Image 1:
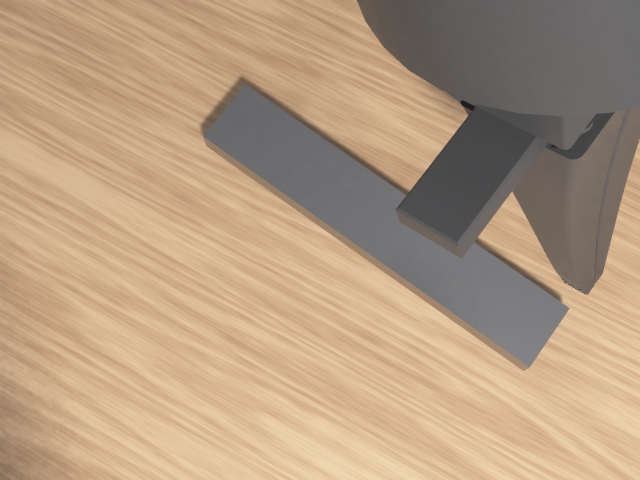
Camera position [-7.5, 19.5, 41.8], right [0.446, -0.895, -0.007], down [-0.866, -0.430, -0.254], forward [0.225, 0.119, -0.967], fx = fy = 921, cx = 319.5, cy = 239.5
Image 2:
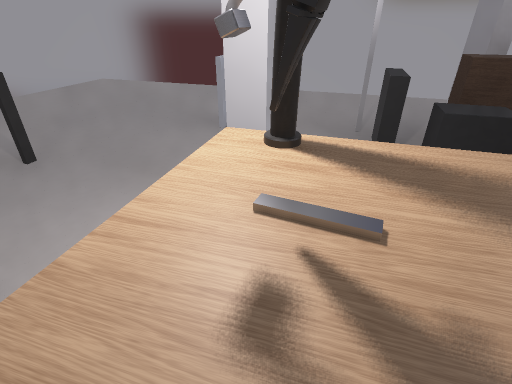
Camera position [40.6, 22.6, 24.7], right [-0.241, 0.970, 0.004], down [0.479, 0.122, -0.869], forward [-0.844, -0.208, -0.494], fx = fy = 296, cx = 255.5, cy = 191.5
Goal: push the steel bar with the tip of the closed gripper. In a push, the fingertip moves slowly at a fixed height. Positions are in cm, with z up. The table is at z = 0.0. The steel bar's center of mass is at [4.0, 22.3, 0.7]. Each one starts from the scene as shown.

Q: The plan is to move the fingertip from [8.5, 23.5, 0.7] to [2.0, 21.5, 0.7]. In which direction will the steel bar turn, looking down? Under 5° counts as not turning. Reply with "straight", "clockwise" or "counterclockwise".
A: straight

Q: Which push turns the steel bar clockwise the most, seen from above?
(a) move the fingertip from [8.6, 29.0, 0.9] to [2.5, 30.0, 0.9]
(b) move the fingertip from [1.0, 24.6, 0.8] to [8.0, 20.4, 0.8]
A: (b)

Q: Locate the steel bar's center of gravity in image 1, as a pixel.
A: [380, 224]
